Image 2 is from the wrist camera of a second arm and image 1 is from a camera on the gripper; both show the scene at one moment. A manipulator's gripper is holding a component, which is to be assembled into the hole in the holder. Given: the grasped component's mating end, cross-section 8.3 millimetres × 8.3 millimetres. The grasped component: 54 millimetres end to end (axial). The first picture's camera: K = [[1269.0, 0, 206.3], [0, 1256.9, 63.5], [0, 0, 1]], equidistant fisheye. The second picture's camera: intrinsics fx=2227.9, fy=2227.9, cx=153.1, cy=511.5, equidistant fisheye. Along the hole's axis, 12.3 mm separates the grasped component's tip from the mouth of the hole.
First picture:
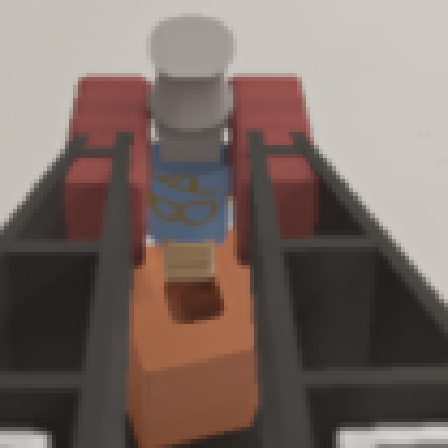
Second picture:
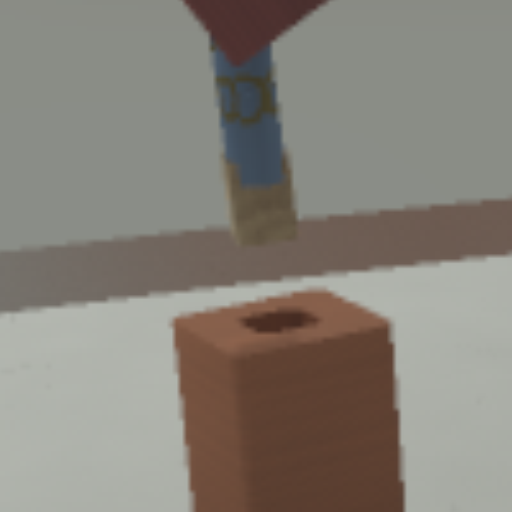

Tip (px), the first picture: (188, 258)
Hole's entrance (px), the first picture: (193, 297)
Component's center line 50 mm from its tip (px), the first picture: (191, 66)
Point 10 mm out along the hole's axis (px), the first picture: (196, 270)
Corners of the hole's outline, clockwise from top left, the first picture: (159, 279), (212, 267), (228, 315), (173, 327)
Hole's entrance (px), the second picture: (279, 320)
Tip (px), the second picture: (264, 235)
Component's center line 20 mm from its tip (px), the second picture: (246, 88)
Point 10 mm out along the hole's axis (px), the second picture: (273, 248)
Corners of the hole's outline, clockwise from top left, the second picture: (234, 319), (297, 306), (326, 321), (262, 335)
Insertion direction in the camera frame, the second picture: [0.11, 0.93, 0.35]
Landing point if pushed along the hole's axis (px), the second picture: (273, 324)
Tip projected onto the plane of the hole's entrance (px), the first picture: (184, 291)
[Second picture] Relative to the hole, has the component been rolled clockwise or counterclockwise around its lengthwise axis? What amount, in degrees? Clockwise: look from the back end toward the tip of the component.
Clockwise, 15°
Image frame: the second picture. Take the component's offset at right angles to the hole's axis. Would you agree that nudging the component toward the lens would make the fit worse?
Yes
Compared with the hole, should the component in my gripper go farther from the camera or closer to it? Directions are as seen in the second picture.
It should go farther from the camera.
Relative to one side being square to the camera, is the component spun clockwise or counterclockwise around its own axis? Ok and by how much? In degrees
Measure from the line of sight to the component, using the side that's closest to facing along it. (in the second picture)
Unclear from this view: somewhere between 0° and 38° counterclockwise. A closer look or another angle would help.
